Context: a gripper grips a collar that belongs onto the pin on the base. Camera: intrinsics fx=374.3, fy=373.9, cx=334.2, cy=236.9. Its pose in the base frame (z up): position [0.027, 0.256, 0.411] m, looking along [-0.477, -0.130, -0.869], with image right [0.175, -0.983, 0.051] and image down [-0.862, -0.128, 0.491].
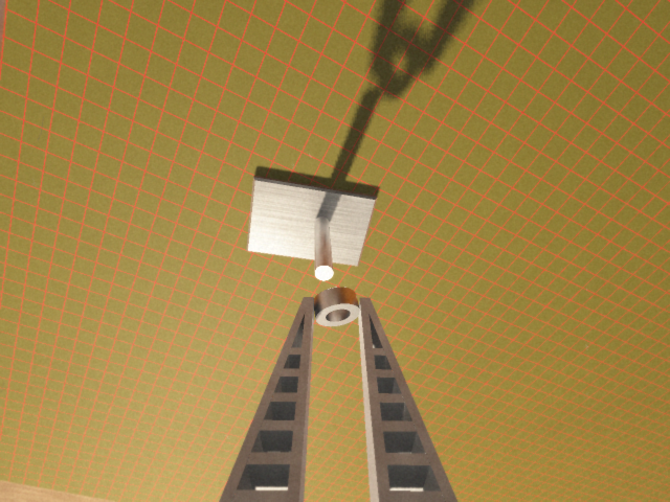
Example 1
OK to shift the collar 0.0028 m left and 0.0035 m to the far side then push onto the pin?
No. That move goes the wrong way. Tilt the collar's rear end 6 deg left and 21 deg to the near side, pivoting on its leading end. Shift the collar 0.0028 m left and 0.0035 m to the near side. Then guide it straight on.
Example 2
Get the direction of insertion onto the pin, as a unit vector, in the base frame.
[0.00, 0.00, -1.00]
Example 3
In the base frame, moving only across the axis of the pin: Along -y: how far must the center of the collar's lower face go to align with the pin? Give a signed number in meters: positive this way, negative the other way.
-0.0035
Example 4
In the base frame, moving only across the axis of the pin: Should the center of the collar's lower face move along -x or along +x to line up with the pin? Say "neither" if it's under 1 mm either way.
+x
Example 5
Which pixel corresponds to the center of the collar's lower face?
[334, 298]
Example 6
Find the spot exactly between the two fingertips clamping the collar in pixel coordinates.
[336, 307]
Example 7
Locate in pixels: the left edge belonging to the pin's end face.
[314, 273]
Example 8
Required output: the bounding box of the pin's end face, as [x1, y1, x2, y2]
[314, 265, 333, 280]
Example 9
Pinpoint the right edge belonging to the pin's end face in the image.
[333, 272]
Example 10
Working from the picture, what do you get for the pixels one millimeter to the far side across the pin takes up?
2.5
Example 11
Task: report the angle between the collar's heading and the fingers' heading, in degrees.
19 deg
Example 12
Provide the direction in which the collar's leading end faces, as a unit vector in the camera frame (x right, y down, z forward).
[-0.17, -0.76, 0.63]
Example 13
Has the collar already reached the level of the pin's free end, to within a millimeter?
No
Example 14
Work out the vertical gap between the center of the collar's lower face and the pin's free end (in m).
0.0092 m
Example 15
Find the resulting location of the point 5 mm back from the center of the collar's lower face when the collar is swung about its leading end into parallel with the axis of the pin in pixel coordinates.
[335, 309]
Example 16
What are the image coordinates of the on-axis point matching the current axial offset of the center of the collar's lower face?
[324, 290]
